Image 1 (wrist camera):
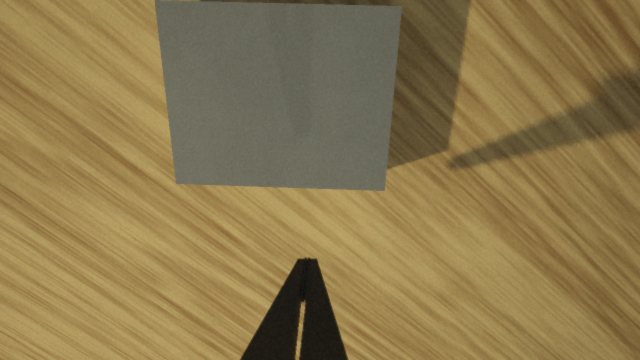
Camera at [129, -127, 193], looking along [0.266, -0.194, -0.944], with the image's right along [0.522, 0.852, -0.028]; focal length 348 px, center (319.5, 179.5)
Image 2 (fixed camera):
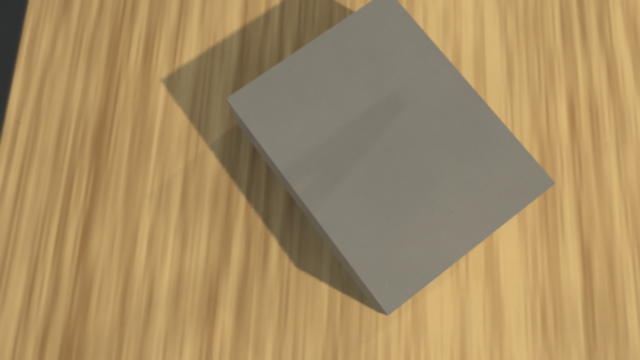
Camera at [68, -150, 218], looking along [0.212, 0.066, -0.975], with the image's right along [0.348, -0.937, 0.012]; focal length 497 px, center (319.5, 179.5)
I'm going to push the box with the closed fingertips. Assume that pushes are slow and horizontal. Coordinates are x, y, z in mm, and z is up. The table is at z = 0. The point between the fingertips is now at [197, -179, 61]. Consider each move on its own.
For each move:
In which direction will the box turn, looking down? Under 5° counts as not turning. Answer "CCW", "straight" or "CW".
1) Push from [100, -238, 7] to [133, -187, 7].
CCW
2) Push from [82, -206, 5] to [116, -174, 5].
straight
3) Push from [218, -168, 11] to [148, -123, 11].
CCW
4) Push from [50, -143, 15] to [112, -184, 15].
CCW
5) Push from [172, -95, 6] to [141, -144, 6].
straight
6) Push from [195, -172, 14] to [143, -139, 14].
CCW
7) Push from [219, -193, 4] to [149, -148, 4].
CCW
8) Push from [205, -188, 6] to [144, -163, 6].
straight
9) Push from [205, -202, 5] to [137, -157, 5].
straight
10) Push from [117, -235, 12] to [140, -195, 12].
CCW
